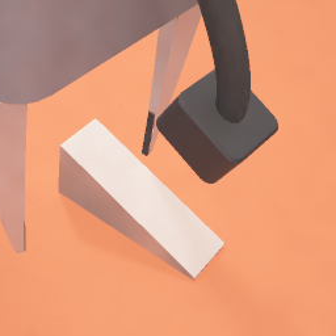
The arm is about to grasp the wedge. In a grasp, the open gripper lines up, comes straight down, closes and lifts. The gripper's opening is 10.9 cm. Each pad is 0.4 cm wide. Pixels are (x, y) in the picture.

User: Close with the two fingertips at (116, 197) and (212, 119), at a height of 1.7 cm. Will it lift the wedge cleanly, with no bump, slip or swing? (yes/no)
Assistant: no
